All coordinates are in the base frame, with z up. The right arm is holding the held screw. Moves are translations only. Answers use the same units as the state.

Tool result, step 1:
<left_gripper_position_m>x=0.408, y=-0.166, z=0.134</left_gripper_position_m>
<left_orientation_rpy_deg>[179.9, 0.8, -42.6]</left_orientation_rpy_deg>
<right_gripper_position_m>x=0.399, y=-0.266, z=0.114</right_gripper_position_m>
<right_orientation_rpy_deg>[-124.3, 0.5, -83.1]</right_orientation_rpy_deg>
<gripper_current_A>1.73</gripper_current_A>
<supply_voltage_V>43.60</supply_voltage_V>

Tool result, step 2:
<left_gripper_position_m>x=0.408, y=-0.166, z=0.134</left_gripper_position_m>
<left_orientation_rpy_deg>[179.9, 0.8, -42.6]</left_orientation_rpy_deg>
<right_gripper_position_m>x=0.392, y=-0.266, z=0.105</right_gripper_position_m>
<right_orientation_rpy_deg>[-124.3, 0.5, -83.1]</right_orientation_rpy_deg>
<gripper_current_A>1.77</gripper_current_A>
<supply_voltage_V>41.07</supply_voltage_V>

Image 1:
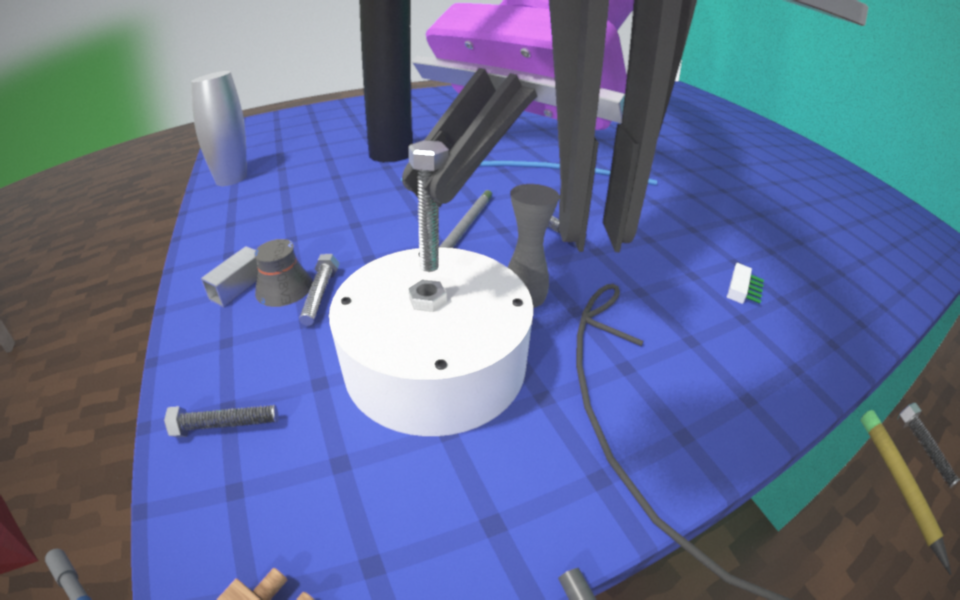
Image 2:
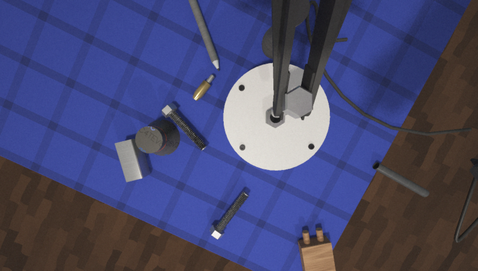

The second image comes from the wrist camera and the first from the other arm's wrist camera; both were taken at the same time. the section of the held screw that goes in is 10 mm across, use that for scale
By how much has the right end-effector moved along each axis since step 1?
x=-0.007, y=0.000, z=-0.009
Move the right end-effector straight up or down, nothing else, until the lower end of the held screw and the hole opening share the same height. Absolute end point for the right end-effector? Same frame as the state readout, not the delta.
x=0.392, y=-0.266, z=0.094
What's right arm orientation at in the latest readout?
[-124.3, 0.5, -83.1]
